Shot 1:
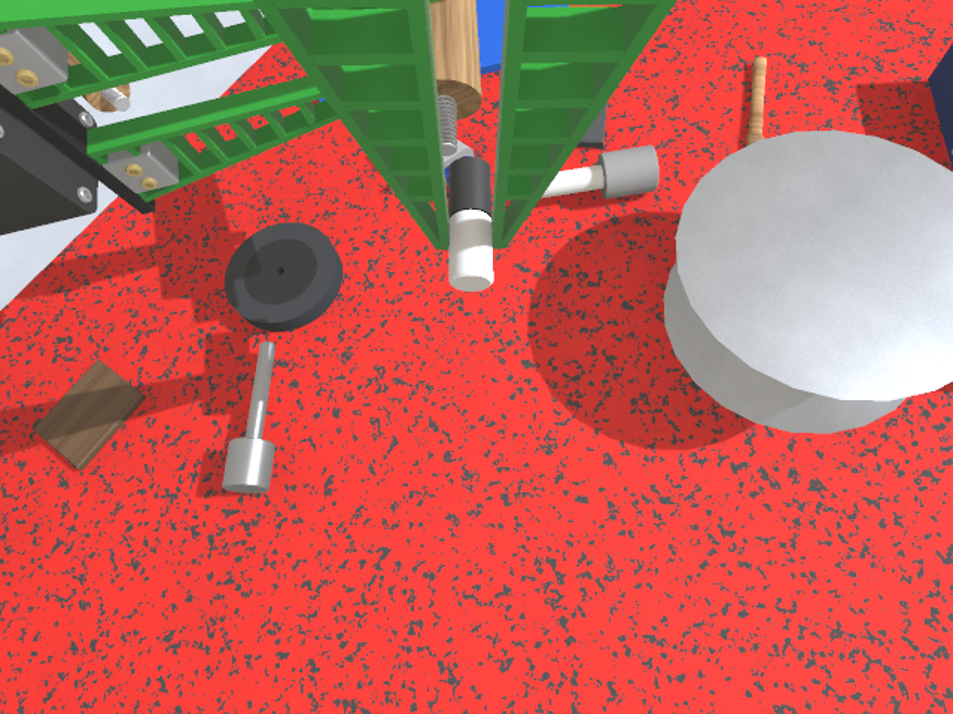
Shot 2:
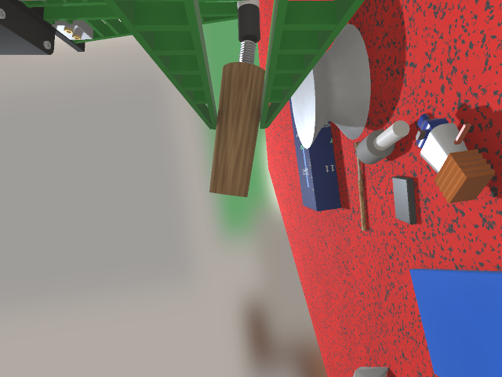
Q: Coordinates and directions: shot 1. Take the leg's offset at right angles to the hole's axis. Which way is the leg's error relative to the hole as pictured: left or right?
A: Left
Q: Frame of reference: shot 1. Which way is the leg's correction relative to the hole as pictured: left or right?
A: Right
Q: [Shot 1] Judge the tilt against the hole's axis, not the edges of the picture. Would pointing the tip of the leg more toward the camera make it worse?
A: No
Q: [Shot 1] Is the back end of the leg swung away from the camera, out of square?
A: No
